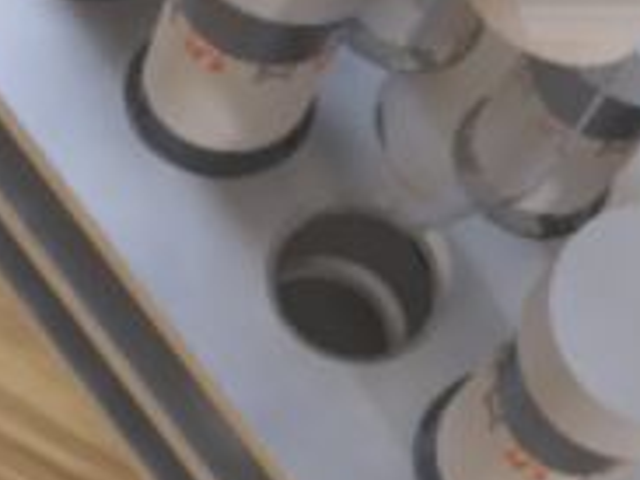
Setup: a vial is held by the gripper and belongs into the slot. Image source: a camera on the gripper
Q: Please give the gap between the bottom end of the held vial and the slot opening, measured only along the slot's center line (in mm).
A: 28.9

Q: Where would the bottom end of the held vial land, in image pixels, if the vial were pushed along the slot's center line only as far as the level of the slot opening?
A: x=352, y=304

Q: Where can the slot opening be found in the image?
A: x=361, y=274

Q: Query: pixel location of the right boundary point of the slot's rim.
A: x=442, y=292

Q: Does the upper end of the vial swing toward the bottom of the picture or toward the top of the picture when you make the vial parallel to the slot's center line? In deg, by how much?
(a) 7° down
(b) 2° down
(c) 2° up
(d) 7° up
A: a

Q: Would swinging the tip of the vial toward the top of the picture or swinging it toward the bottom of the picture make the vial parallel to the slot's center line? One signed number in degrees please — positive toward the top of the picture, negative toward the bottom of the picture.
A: 7

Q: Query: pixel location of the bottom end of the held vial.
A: x=412, y=215

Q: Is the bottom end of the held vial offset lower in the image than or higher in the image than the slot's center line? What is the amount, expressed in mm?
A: 4.6 mm lower

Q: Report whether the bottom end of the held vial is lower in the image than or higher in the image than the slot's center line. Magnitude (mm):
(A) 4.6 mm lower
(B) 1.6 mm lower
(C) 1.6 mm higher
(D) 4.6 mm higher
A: A
